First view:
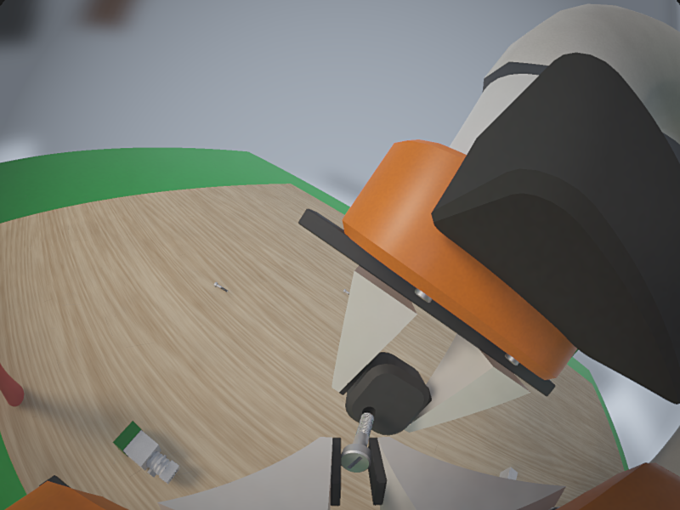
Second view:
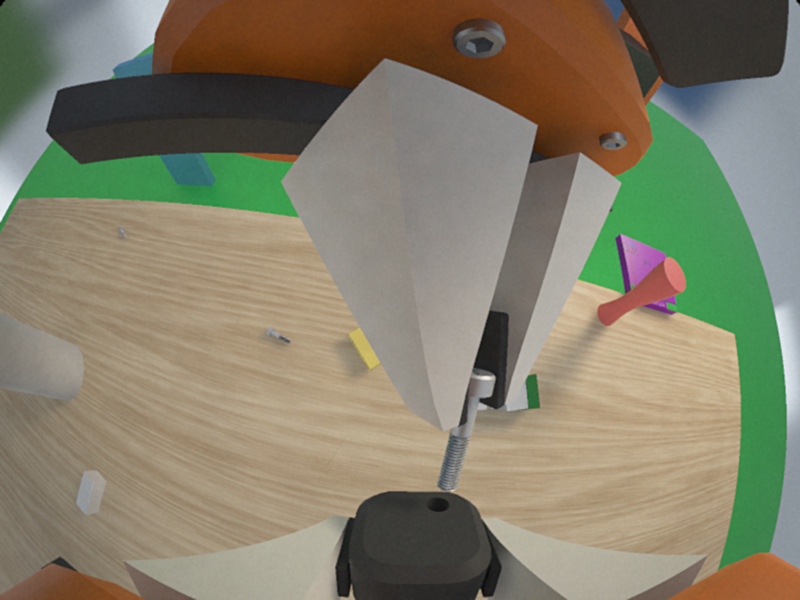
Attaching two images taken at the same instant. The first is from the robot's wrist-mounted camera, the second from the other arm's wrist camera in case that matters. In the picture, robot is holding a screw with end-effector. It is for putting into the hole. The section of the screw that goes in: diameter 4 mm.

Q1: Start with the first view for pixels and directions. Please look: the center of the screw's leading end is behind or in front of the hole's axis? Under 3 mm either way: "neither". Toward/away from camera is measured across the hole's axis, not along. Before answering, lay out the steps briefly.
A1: The first view: leading end at (367, 417), hole at (369, 412)
The second view: leading end at (446, 486), hole at (437, 504)
Let g be the gap along the axis, d the offset away from the first view's camera, and s the offset to the right in the first view
s ≈ -0.5 mm
In the first view it looks 1.7 mm out along the axis: 0.51 g + 0.86 d = 1.7
In the second view it looks 3.7 mm out along the axis: 0.75 g + 0.44 d - 0.49 s = 3.7
Solving: g = 5.3 mm, d = -1.2 mm
So: neither

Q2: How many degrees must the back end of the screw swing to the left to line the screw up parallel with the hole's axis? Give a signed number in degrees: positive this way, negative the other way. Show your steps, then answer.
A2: Leading end at (367, 417)
20 mm back along its center line: (357, 455)
If it were straight, that would be at (368, 456)
The difference has a component of 11.4 px to the left
At about 4.04 px/mm, that's 11.4 / 4.04 = 2.8 mm
Its back end leans asin(2.8 / 20) = 8° that way, so its leading end points to the right
So: -8

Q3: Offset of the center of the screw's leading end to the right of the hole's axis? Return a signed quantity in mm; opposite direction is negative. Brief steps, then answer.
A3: Leading end at (367, 417), hole at (369, 412)
Gap along the axis ≈ 5.3 mm
Pushed straight in, it lands at (367, 409)
Its miss has a component of 1.6 px to the left
Scale that way ≈ 3.01 px/mm
Offset = 1.6 / 3.01 = 0.5 mm
So: -0.5

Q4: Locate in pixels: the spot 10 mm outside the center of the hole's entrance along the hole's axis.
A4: (369, 428)

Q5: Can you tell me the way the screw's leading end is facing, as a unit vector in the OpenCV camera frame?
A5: [0.22, 0.06, 0.97]

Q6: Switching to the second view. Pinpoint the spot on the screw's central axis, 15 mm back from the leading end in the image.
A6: (464, 416)

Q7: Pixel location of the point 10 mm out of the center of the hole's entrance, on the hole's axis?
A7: (442, 465)

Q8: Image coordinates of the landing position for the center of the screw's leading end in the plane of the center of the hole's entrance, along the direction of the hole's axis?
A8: (443, 506)

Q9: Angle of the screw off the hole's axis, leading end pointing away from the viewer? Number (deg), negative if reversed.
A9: -5

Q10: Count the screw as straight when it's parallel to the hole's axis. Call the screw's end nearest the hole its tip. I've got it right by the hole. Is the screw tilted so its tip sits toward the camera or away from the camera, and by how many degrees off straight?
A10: Tip toward the camera, 5°

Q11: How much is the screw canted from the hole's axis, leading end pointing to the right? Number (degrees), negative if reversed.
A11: -6

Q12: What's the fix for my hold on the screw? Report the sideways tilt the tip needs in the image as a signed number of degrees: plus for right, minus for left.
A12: 6°
